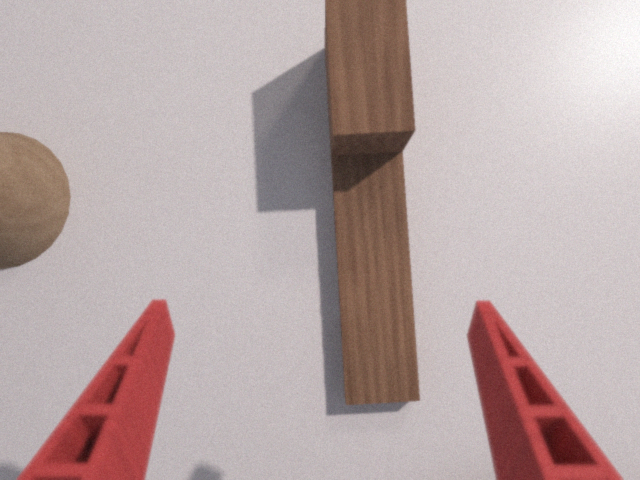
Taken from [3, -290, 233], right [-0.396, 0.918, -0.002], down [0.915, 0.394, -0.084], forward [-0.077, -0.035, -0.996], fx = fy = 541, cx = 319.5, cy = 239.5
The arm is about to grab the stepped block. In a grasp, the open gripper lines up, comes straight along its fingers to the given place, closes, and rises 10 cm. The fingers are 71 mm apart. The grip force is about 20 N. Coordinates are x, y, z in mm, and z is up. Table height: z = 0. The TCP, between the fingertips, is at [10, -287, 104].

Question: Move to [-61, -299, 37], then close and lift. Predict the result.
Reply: It's held firmly, and lifts cleanly.

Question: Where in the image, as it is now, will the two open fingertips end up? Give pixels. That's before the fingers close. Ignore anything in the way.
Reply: [272, 115] and [464, 116]

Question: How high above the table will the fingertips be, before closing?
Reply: 37 mm

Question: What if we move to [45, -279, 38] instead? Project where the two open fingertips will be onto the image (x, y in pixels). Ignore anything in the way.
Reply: [202, 405] and [403, 406]

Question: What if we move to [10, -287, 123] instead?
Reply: [145, 323] and [497, 324]

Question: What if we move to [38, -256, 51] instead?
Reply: [266, 424] and [483, 425]

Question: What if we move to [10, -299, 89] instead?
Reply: [145, 296] and [413, 296]

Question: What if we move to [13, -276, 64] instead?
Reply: [236, 333] and [465, 334]

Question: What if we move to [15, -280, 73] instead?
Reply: [214, 334] and [457, 335]

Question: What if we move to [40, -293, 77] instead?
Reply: [133, 400] and [384, 401]

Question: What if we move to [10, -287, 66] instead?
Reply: [205, 310] and [436, 311]
